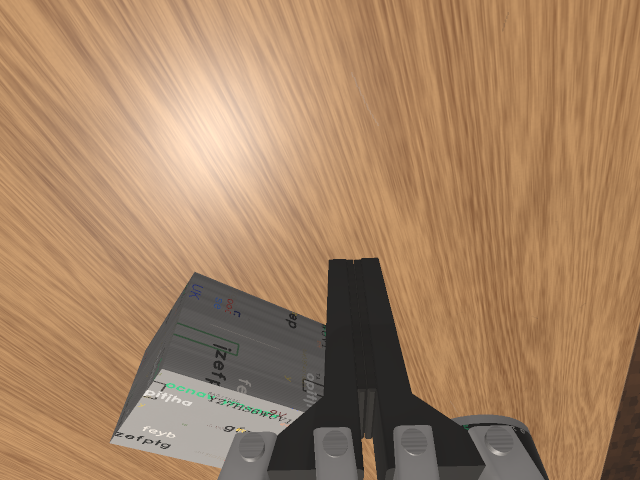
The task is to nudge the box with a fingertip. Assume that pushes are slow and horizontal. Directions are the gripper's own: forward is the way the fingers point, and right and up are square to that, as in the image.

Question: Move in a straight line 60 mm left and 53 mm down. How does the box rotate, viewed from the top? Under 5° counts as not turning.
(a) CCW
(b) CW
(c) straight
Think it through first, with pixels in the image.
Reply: The push goes from (353, 286) to (199, 384).
In the image, it goes mostly left.
The center of mass is at (242, 385). Projected to the push's height, it's at (239, 401).
The push's line passes above the center of mass.
Pushing left, above the center of mass, turns it counterclockwise.
Answer: a

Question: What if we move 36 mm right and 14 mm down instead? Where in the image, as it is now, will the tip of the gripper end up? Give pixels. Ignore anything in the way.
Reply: (465, 311)

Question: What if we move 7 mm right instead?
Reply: (374, 285)

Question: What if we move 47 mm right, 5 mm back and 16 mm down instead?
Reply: (502, 328)

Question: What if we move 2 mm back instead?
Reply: (353, 291)

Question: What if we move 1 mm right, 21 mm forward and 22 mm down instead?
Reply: (352, 286)
